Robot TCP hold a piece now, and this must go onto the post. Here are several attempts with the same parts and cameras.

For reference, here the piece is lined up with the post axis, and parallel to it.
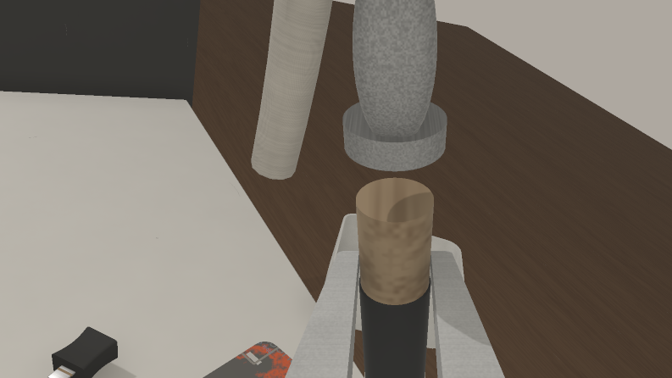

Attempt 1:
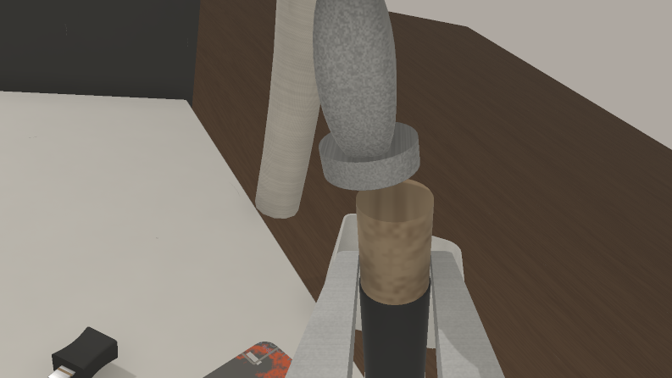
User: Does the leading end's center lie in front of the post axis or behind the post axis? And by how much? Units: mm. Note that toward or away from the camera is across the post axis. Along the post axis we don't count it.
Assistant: Behind, 1 mm
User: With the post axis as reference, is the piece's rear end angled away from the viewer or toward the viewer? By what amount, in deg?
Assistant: Away, 5°
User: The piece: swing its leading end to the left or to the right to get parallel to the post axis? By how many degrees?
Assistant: Left, 5°
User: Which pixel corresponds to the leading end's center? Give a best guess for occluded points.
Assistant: [371, 167]
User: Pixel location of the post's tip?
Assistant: [394, 198]
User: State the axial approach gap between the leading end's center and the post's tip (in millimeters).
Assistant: 11 mm

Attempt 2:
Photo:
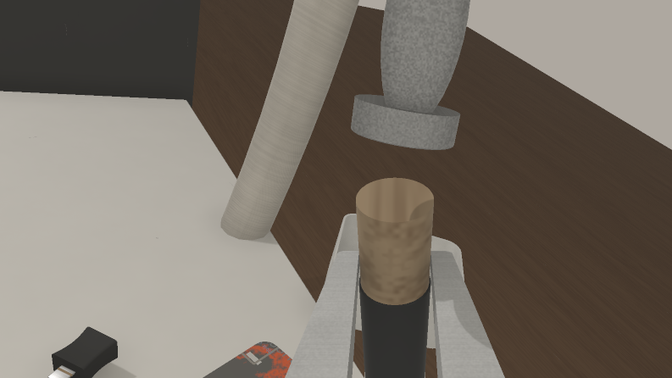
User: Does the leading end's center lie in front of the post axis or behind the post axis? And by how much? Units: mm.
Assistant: In front, 3 mm
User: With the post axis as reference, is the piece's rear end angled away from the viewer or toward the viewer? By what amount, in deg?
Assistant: Away, 18°
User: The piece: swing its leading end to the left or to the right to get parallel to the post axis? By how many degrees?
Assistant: Right, 9°
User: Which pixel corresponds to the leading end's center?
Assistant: [402, 136]
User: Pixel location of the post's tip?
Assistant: [394, 198]
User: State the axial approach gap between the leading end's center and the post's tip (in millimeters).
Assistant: 22 mm

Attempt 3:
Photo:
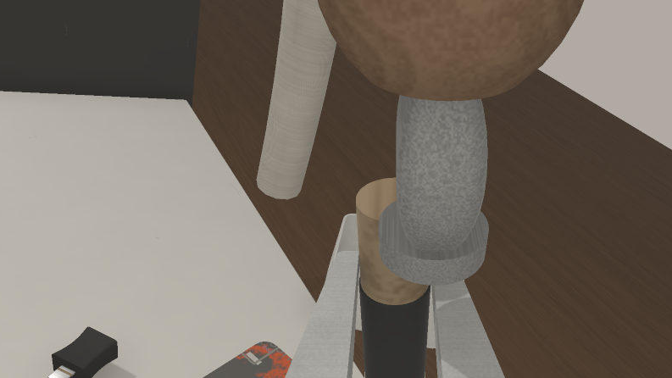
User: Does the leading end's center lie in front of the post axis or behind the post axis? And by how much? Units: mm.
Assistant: In front, 24 mm
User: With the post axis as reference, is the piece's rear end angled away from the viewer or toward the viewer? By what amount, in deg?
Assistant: 0°
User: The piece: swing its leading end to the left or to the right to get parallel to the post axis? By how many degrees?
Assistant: 0°
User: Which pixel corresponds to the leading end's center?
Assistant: [431, 249]
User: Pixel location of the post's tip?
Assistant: [394, 198]
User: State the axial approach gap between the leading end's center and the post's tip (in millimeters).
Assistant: 0 mm

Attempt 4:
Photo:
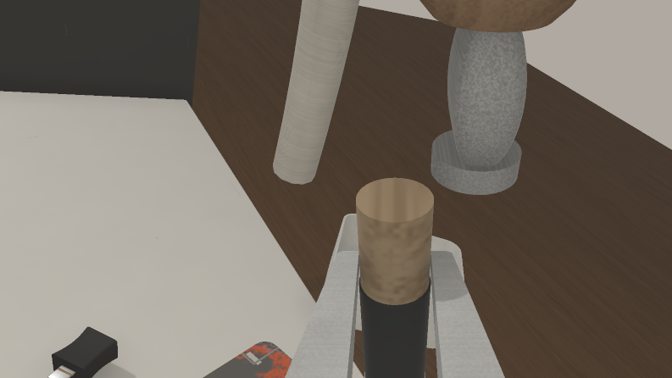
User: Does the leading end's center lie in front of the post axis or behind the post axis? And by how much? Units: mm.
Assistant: Behind, 18 mm
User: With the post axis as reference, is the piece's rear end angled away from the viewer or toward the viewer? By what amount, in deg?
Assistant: 0°
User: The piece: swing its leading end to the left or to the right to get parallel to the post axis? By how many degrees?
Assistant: 0°
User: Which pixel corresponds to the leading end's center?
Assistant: [473, 171]
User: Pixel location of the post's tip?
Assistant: [394, 198]
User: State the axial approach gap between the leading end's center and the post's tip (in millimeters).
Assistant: 0 mm

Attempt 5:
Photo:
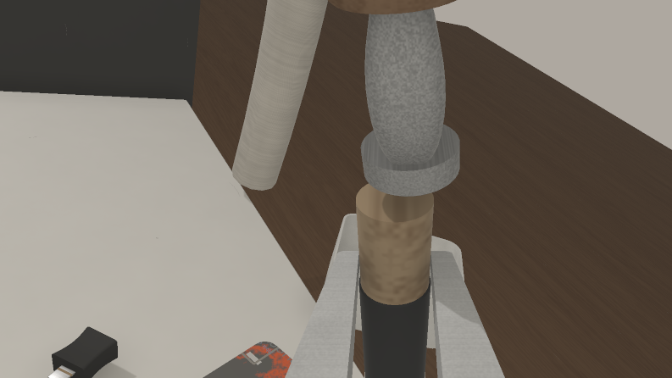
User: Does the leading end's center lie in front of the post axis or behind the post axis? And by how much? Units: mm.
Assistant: Behind, 3 mm
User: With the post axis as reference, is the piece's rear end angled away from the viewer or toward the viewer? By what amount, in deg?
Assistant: Toward, 2°
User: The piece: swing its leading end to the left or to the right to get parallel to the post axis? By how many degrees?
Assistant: Left, 5°
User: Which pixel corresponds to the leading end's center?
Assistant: [411, 168]
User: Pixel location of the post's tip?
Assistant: [394, 198]
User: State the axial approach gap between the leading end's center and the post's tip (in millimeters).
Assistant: 9 mm

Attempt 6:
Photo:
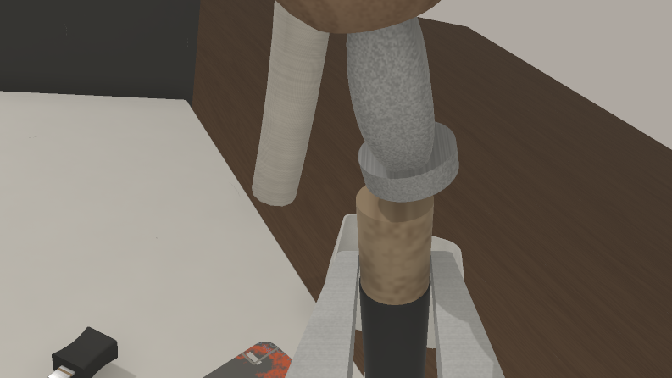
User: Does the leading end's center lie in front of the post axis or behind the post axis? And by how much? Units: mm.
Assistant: Behind, 2 mm
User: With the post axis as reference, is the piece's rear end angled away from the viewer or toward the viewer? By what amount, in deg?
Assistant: Toward, 5°
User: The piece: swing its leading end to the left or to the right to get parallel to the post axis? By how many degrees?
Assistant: Left, 11°
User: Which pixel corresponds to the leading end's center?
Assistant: [411, 171]
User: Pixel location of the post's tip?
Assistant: [394, 198]
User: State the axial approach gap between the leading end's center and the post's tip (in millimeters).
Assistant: 9 mm
